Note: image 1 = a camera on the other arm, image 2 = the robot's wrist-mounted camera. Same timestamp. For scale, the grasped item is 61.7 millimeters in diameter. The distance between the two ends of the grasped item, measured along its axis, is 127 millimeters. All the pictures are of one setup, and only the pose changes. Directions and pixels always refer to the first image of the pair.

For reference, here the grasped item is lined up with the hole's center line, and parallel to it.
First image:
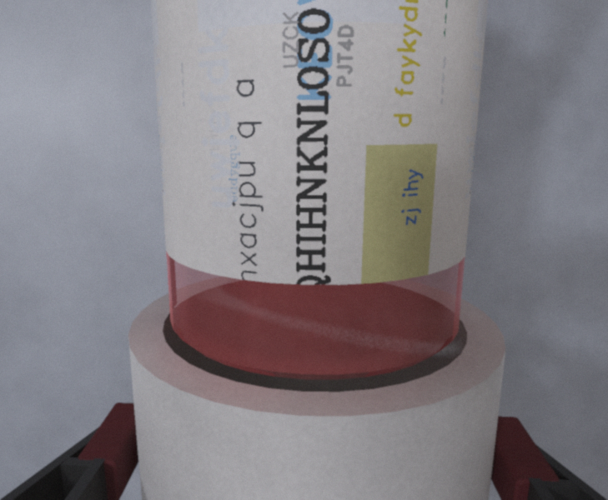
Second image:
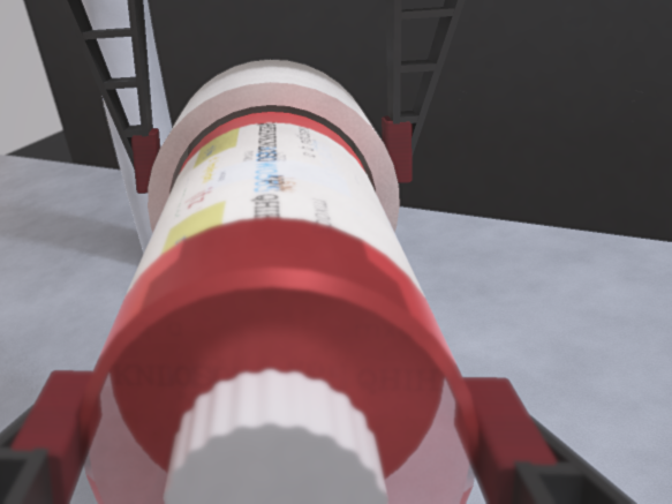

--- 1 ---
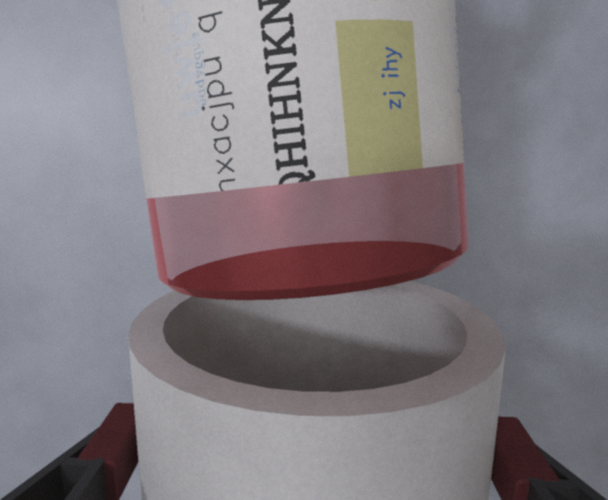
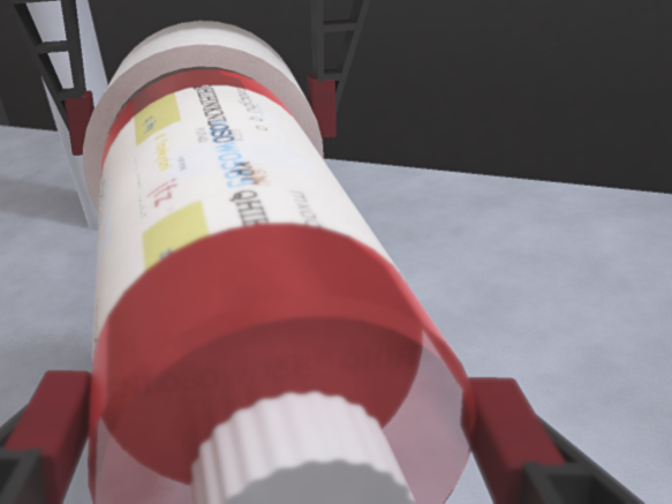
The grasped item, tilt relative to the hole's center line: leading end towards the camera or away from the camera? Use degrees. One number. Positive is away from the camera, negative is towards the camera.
-5
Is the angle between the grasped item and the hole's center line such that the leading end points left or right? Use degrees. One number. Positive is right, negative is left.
6
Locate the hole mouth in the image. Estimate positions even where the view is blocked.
(311, 316)
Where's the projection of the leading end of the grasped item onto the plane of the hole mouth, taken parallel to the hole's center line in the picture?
(309, 324)
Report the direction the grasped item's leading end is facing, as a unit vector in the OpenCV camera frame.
[0.11, 0.98, 0.14]
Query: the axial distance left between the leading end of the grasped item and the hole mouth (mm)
13.6 mm

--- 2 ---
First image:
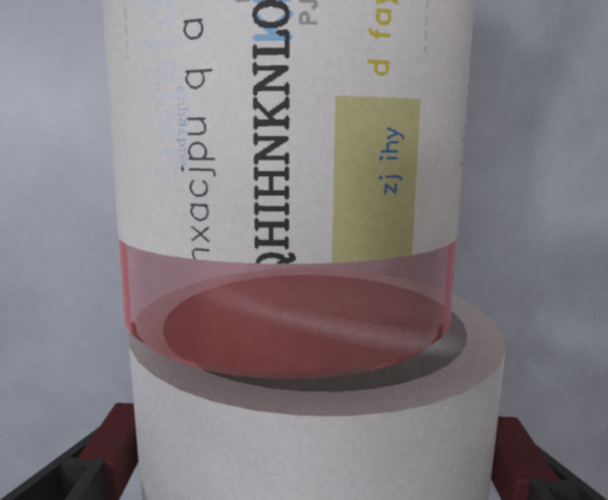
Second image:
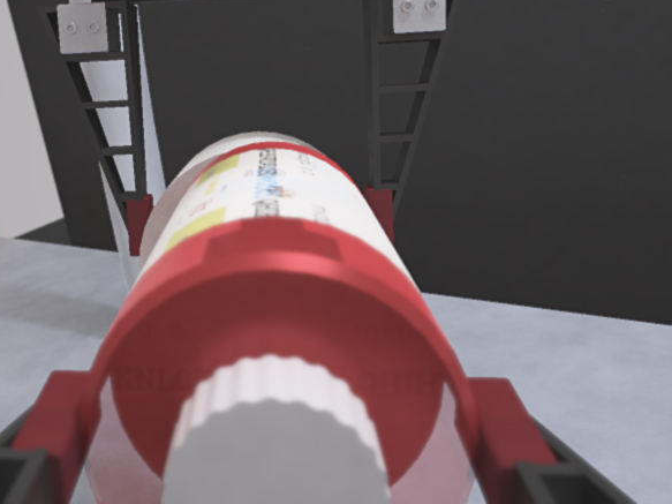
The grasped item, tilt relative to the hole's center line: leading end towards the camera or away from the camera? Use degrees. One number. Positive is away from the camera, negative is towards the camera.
-2
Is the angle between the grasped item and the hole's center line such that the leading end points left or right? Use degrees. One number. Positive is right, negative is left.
0
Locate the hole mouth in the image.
(311, 316)
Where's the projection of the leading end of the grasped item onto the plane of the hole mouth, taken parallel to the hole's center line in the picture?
(286, 337)
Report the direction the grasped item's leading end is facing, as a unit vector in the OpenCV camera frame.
[0.00, 0.98, 0.20]
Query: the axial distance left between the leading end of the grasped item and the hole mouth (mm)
5.4 mm

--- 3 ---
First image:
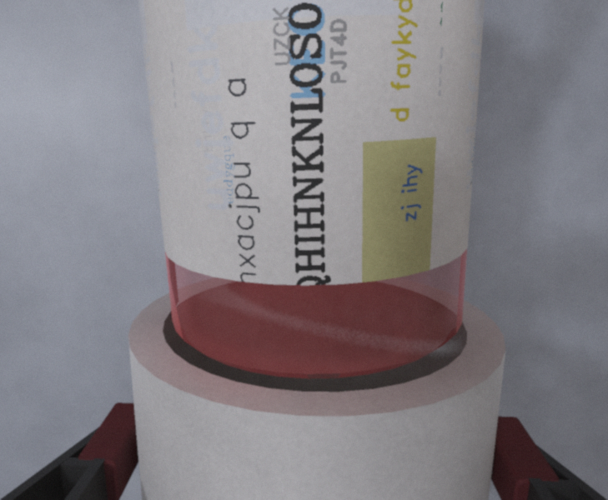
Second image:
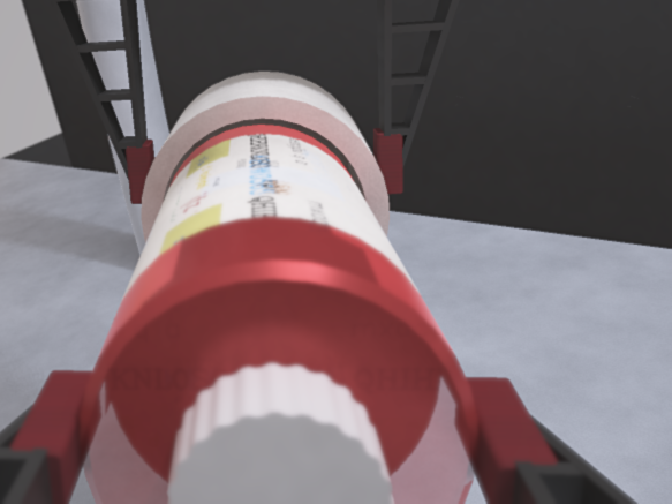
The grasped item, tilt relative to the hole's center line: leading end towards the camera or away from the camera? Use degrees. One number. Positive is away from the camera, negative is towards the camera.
2
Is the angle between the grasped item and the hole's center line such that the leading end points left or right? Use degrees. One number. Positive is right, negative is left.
2
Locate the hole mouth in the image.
(311, 316)
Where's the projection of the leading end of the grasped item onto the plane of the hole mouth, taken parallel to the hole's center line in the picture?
(314, 317)
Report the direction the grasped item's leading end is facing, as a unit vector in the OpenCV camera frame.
[0.04, 0.96, 0.27]
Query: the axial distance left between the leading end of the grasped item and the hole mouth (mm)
1.6 mm
